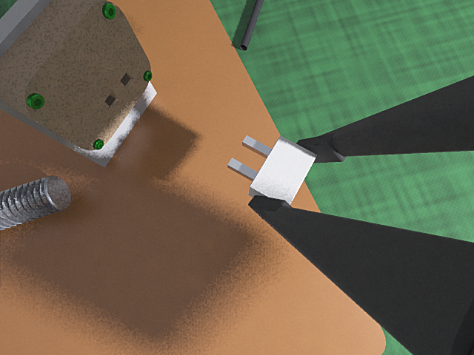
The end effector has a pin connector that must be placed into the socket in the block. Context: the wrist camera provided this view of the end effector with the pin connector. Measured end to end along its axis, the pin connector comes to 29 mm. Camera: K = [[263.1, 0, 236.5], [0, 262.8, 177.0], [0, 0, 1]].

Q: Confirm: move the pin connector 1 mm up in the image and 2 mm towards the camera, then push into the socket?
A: Not yet. Swing the pin connector's rear end 2.0° up in the image, pivoting on its tip. Roll it 4.0° counterclockwise, as seen from its rear end. Then make that move, and slide it straight in.
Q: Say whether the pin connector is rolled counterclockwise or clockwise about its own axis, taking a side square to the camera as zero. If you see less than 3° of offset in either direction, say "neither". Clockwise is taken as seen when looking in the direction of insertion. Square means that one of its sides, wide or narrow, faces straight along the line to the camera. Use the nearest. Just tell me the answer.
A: clockwise
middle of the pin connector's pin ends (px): (237, 151)
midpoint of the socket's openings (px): (119, 90)
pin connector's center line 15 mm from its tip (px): (268, 168)
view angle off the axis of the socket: 51.3°
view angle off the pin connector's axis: 78.5°
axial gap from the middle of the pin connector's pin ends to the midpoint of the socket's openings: 61 mm
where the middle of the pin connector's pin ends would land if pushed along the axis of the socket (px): (121, 93)
